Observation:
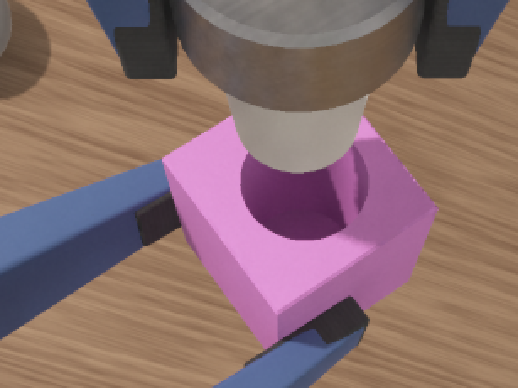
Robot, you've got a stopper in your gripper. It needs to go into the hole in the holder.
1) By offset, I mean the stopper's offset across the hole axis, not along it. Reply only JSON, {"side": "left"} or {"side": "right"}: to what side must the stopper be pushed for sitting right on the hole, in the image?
{"side": "right"}
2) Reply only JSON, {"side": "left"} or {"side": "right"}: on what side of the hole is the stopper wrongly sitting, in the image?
{"side": "left"}
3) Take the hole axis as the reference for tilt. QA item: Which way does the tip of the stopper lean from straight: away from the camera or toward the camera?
The tip leans 2.3° toward the camera.
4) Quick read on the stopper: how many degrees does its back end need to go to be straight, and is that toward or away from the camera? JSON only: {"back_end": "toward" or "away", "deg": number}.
{"back_end": "toward", "deg": 2.3}
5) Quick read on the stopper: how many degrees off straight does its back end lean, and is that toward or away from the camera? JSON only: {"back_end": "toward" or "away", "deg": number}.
{"back_end": "away", "deg": 2.3}
